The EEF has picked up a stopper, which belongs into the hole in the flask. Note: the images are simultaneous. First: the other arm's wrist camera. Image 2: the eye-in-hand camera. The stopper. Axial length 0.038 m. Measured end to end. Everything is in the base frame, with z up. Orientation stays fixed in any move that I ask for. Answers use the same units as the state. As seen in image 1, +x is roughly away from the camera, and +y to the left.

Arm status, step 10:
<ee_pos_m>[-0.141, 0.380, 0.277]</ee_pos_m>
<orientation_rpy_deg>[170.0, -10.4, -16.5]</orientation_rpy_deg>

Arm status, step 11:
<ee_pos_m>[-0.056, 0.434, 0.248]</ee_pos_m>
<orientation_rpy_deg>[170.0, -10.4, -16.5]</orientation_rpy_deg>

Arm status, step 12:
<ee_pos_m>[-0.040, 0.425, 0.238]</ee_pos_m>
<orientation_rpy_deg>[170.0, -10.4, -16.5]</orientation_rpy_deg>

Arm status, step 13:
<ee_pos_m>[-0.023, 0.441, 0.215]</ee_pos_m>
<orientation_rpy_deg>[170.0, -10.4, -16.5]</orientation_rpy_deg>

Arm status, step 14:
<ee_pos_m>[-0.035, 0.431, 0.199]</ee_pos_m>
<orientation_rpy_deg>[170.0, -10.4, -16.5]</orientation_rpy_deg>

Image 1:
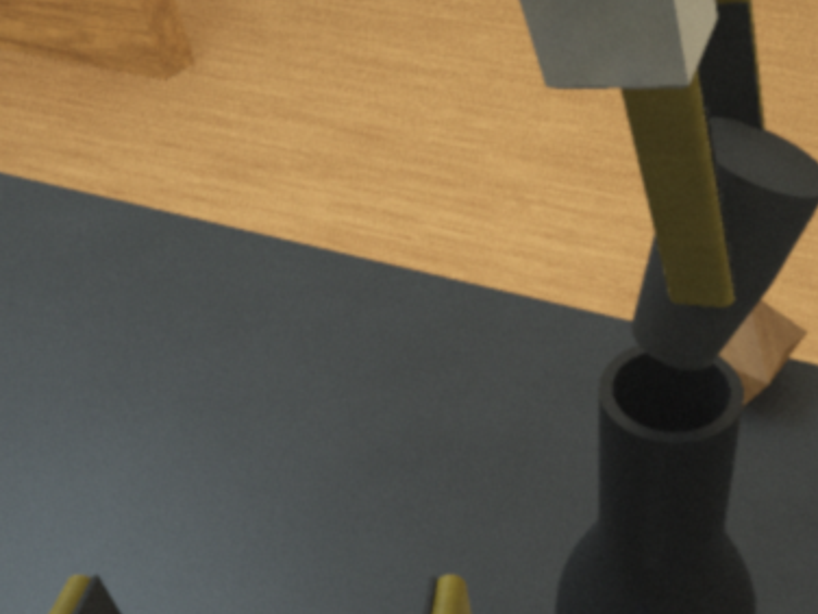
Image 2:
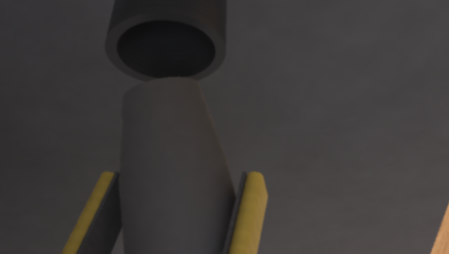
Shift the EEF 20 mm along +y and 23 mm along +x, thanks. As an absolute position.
[-0.012, 0.451, 0.199]
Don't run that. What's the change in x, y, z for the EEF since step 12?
[0.005, 0.006, -0.039]
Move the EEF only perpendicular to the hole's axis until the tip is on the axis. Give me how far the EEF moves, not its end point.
[0.000, 0.000, 0.000]
